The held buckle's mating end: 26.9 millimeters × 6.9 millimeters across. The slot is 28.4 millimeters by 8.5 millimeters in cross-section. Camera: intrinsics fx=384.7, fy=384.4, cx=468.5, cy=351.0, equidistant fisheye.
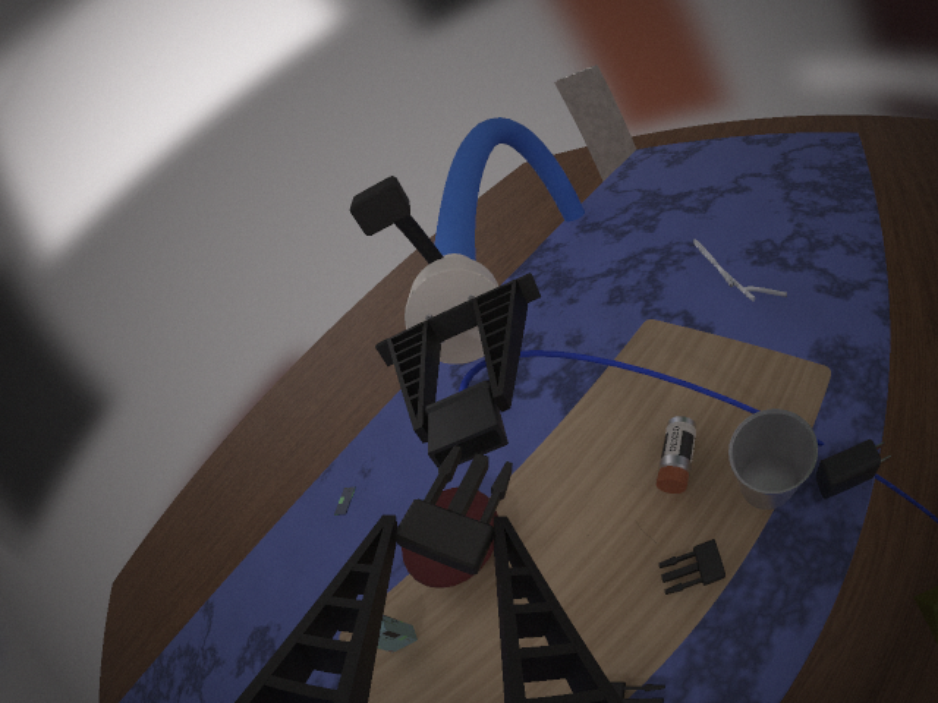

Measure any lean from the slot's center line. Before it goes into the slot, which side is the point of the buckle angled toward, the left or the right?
It's angled toward the right.
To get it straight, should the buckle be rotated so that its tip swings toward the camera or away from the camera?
Away from the camera
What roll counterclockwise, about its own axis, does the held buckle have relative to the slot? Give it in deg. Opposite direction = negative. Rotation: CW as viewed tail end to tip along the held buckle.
-26
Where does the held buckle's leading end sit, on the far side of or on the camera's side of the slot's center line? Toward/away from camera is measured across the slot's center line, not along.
Camera's side
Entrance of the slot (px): (468, 449)
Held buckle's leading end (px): (483, 459)
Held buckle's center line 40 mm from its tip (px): (439, 546)
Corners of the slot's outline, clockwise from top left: (433, 454), (495, 428), (503, 442), (442, 467)
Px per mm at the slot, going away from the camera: 1.8
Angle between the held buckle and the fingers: 32°
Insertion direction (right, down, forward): [-0.08, -0.43, 0.90]
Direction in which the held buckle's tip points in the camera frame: [0.39, -0.58, 0.71]
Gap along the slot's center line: 10 mm
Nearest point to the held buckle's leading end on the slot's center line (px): (470, 464)
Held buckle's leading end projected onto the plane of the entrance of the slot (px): (480, 443)
